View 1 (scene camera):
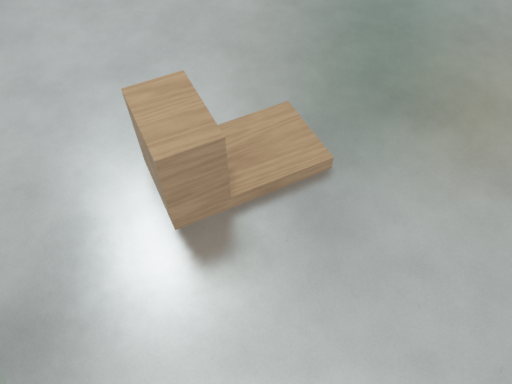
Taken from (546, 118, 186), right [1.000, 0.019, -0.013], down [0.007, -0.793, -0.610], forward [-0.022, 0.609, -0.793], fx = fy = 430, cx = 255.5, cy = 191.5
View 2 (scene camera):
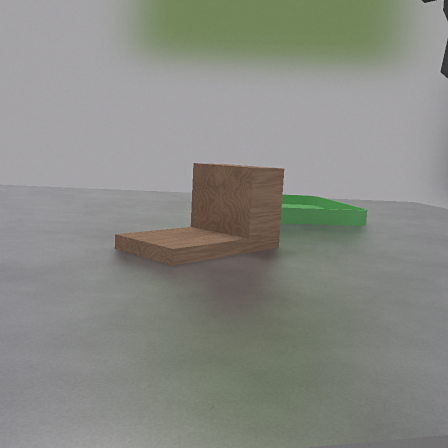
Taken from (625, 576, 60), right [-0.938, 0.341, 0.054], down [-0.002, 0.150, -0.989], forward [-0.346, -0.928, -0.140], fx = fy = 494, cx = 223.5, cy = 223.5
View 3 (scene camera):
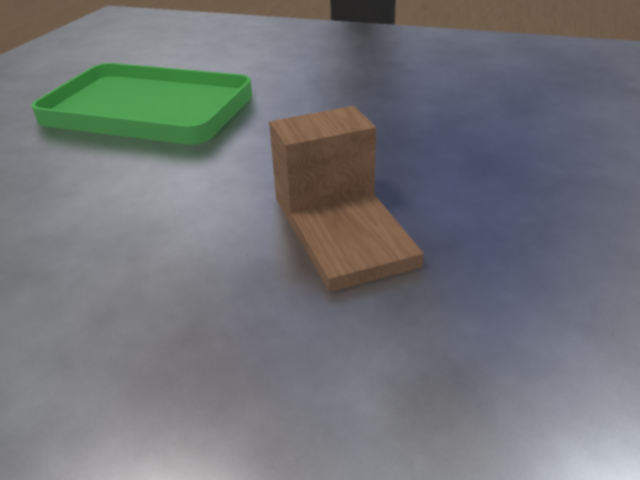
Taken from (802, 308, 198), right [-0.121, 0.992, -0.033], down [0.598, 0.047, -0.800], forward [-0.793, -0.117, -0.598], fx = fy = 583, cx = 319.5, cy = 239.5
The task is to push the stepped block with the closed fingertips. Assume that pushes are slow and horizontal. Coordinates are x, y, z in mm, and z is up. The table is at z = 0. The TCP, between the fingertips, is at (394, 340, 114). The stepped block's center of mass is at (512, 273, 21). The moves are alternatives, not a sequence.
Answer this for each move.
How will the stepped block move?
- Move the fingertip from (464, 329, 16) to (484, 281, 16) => It slides, and turns counterclockwise by about 15° (seen from above).
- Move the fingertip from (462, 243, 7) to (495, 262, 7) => It slides along with almost no turn.
